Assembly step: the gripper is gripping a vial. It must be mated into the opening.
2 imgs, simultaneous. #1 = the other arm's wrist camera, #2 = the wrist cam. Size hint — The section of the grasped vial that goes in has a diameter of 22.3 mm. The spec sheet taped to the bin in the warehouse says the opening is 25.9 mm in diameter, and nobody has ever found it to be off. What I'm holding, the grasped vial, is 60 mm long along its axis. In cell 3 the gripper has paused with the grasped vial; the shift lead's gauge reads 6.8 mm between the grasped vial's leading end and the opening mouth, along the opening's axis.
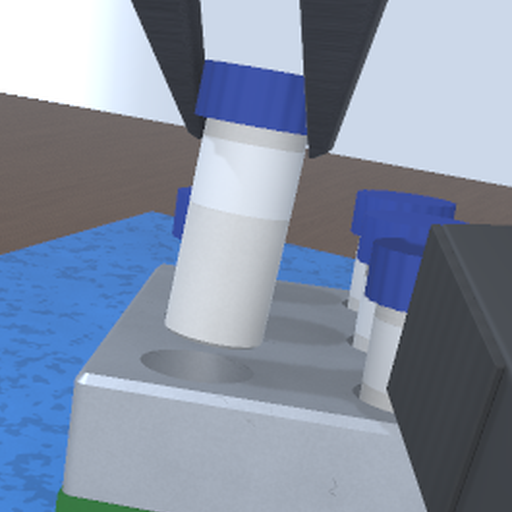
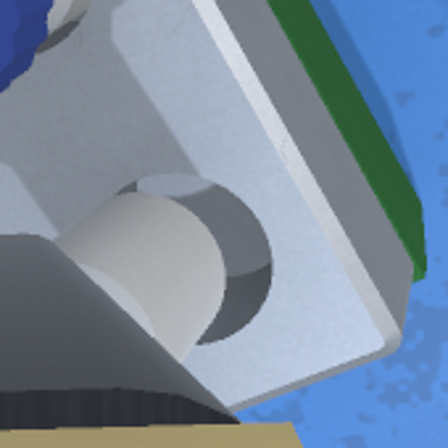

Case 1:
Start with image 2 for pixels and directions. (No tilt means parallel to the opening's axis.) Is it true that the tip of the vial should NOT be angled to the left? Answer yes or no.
no
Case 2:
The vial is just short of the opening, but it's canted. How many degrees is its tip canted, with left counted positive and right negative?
-4°
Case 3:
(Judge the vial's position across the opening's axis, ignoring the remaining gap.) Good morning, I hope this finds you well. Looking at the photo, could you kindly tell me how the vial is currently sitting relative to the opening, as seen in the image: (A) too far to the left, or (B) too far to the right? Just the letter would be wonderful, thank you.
A
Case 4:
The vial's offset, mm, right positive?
-3.0 mm
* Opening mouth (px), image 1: (196, 365)
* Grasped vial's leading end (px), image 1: (212, 336)
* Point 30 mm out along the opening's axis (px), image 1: (214, 236)
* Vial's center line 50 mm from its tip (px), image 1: (259, 117)
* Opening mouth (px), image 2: (178, 261)
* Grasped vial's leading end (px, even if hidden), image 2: (146, 269)
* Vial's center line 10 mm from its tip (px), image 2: (122, 294)
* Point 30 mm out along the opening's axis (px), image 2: (121, 351)
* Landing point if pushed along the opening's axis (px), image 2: (158, 252)
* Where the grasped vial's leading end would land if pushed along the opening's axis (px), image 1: (208, 365)
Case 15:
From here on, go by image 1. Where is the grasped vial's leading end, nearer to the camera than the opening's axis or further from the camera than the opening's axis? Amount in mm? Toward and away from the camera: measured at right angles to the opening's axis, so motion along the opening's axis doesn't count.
Further, 1.8 mm
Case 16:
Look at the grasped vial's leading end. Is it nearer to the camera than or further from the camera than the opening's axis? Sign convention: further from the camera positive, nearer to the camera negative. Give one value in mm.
1.8
